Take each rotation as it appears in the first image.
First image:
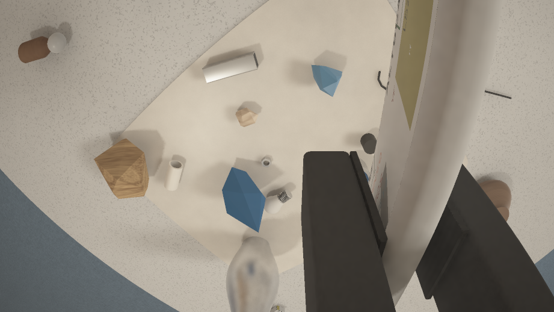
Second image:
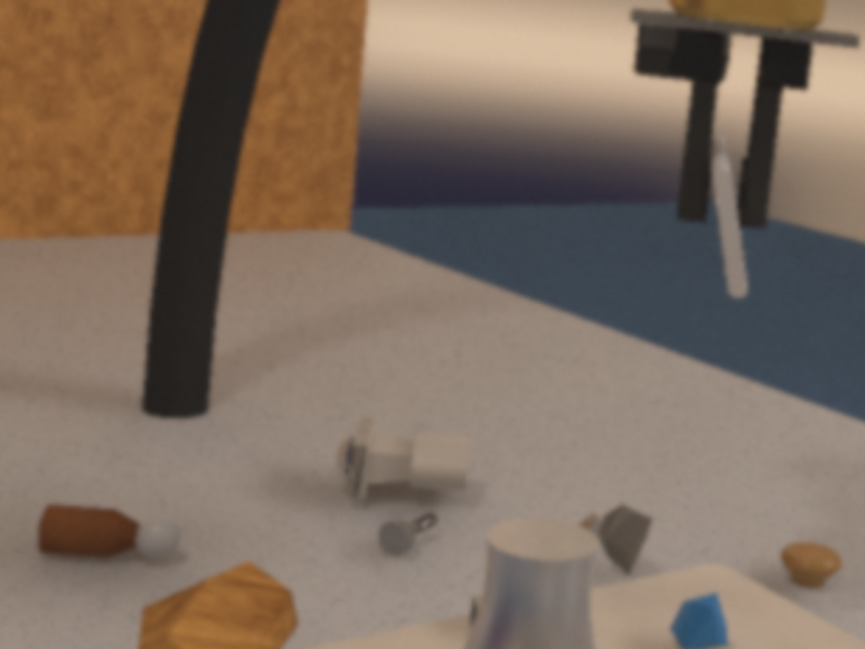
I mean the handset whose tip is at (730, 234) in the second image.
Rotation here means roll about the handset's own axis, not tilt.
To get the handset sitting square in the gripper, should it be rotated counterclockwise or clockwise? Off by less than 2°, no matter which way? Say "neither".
counterclockwise
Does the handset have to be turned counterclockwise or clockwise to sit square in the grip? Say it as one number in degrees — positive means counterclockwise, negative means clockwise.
+15
